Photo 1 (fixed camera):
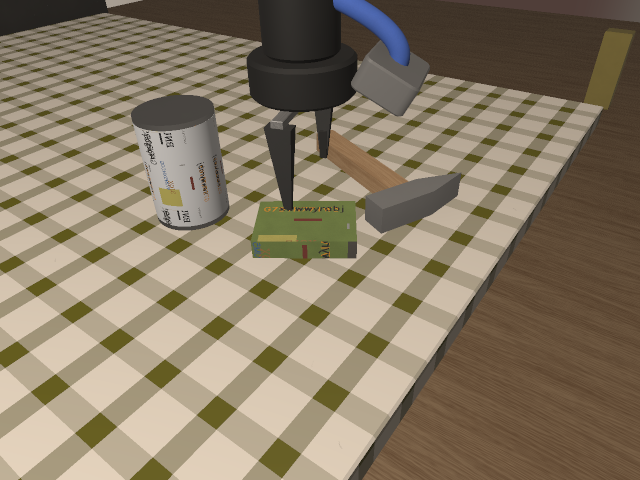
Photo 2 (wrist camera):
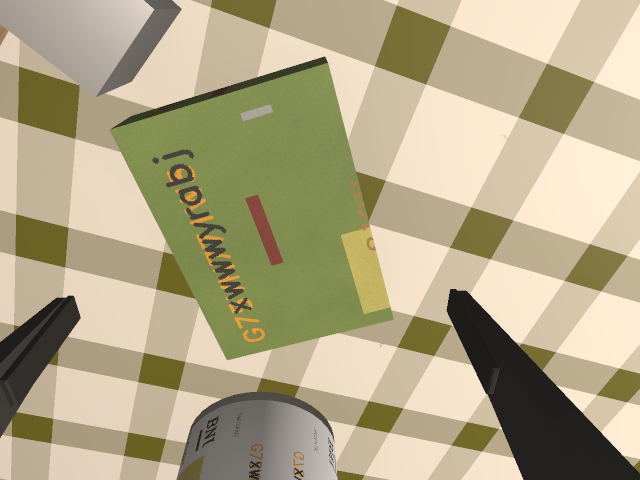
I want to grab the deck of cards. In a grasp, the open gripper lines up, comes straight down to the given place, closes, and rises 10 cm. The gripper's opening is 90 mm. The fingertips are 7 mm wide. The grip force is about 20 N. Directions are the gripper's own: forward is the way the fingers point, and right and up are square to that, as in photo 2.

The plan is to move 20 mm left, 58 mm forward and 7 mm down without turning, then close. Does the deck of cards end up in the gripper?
No

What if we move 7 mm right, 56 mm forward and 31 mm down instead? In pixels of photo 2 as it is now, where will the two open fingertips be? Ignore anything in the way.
[182, 284] and [413, 280]

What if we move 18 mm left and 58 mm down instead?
[64, 463] and [362, 454]

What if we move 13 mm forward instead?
[100, 277] and [433, 271]

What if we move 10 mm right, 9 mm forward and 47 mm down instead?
[163, 411] and [451, 403]

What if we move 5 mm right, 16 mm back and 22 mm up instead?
[34, 262] and [512, 255]
